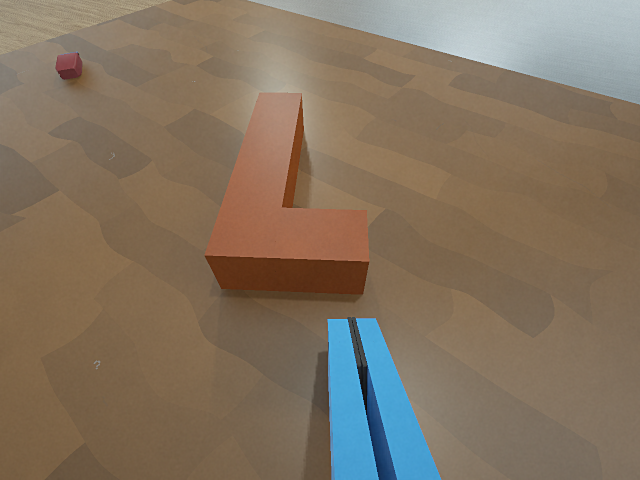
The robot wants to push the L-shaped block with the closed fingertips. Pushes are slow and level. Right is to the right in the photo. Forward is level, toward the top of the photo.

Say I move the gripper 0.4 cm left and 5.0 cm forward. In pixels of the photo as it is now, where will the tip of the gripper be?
(335, 237)

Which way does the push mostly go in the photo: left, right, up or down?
up

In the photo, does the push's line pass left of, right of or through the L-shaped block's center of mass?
Right of it

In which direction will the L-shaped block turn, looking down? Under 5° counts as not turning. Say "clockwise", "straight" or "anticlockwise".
anticlockwise
